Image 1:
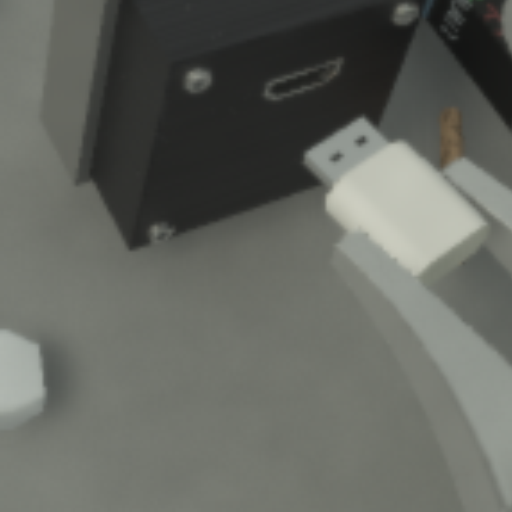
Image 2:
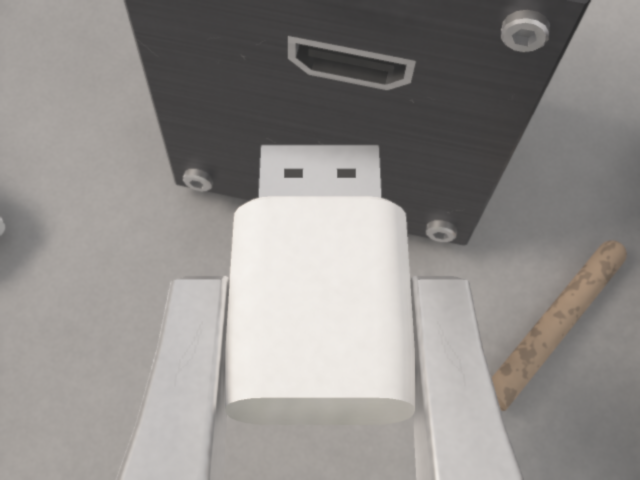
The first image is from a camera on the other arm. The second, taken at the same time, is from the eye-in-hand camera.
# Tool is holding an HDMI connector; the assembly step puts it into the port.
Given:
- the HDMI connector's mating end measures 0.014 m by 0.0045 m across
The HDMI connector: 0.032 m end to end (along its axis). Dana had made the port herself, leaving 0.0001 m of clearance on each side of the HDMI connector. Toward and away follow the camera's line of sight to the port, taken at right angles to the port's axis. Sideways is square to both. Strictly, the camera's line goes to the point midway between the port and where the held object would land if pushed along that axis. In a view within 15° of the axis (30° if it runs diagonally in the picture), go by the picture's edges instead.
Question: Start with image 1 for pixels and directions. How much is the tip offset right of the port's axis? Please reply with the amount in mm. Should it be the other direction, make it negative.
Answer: -1.4

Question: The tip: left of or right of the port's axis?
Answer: left

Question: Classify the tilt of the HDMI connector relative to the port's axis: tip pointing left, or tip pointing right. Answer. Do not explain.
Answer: left

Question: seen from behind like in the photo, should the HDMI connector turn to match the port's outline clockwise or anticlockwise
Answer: clockwise

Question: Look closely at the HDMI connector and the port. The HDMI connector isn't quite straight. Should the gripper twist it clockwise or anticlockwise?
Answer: clockwise

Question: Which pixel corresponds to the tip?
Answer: (331, 141)

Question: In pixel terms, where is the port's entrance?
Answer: (302, 80)

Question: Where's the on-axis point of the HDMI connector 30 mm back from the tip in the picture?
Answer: (443, 252)

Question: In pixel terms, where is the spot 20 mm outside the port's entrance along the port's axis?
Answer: (354, 164)

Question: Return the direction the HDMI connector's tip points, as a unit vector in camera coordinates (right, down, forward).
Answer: [-0.57, -0.61, 0.56]

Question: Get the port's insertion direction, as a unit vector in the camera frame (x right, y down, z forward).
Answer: [-0.38, -0.73, 0.57]

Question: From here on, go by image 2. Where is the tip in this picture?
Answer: (319, 154)

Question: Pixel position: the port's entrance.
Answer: (349, 65)

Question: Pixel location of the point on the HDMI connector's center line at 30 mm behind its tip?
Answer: (319, 393)

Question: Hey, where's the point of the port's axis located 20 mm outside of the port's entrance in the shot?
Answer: (316, 198)

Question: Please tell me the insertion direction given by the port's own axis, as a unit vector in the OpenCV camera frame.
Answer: [0.21, -0.88, 0.43]

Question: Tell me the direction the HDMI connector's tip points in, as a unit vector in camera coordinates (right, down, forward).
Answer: [0.00, -0.87, 0.49]

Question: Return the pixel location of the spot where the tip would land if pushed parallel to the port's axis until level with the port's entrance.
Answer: (341, 70)

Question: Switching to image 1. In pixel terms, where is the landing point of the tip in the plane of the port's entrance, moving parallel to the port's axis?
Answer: (296, 86)

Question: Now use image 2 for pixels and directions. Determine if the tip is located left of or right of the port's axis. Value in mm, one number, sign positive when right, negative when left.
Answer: -0.8

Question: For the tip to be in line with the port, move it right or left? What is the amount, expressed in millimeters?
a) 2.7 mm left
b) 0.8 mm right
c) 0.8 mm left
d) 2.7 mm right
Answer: b

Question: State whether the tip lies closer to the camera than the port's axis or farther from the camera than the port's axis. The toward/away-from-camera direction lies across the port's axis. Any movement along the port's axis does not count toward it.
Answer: farther

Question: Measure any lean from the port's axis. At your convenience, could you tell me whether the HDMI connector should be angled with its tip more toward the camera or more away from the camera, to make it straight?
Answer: Toward
